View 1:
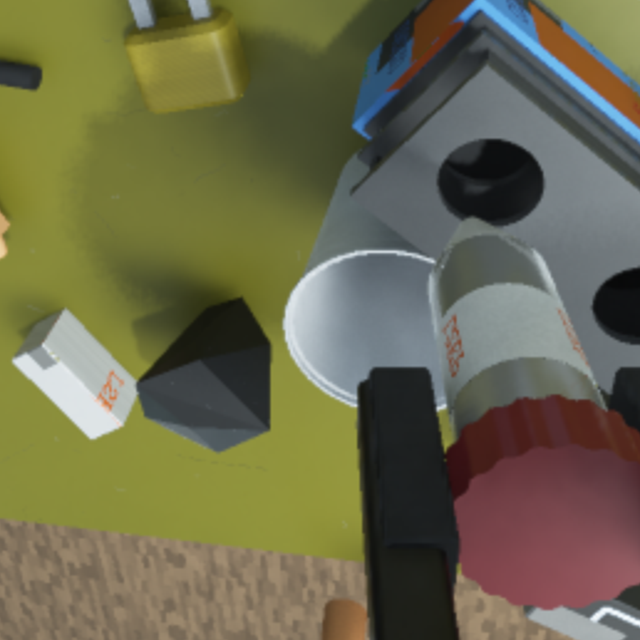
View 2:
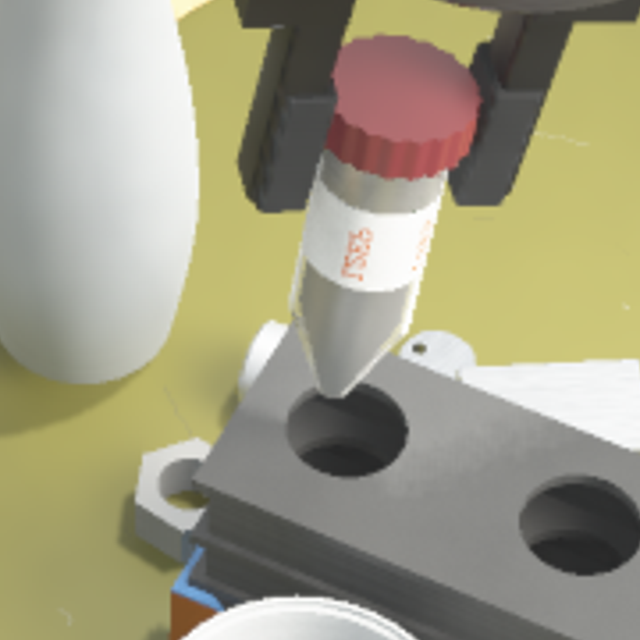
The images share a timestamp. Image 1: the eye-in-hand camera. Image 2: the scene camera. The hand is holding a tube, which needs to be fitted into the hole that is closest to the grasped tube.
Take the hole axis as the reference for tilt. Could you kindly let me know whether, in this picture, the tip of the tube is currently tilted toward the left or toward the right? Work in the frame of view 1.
The tip is tilted toward the left.
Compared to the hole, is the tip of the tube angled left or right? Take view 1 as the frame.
Left.
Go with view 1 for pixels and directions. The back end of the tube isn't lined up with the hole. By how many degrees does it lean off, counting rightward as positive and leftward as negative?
+7°
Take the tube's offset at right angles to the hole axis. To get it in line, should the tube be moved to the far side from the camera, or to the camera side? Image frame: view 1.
To the camera side, 1.2 mm.
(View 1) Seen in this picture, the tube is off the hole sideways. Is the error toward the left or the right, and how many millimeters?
Toward the left, 5.1 mm
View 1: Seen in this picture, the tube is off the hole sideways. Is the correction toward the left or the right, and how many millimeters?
Toward the right, 5.1 mm
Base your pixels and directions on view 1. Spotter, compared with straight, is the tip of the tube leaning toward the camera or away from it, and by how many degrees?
Away from the camera, 4°
